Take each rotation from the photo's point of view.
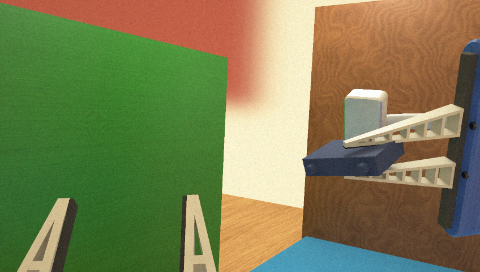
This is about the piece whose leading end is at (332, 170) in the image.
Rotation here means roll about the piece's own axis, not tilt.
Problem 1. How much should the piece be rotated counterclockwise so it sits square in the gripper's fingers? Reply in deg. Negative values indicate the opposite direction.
-16
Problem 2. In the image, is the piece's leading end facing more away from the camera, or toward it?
Toward
